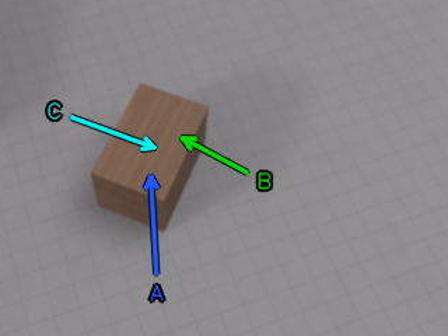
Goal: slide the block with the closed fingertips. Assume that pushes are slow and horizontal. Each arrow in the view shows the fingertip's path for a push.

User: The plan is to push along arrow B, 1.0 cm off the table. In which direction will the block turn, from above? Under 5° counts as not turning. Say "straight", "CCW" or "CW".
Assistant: CCW
